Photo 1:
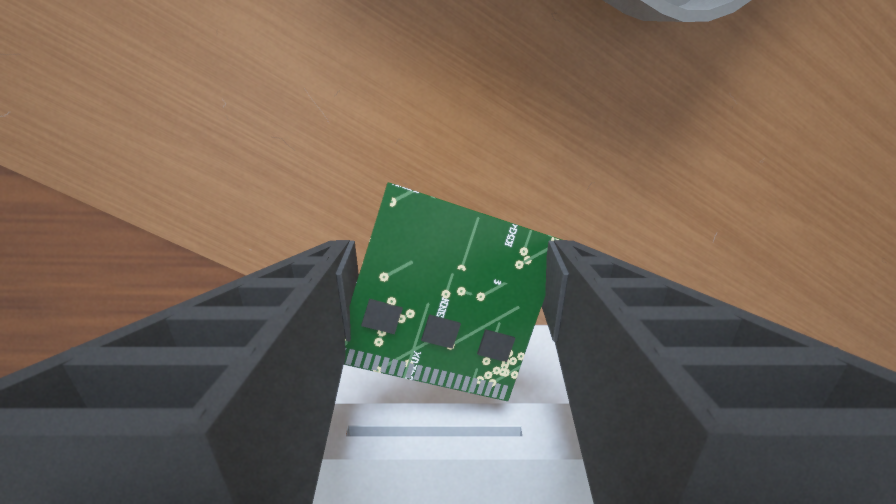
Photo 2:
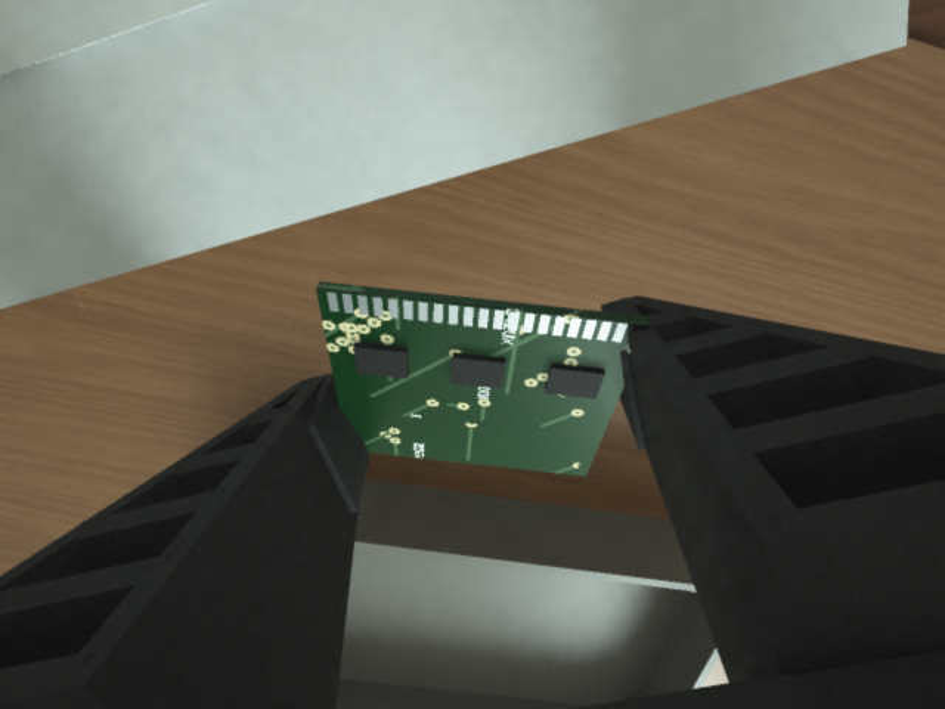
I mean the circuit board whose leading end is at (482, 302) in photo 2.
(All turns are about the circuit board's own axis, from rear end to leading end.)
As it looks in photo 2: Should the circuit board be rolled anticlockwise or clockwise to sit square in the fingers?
anticlockwise
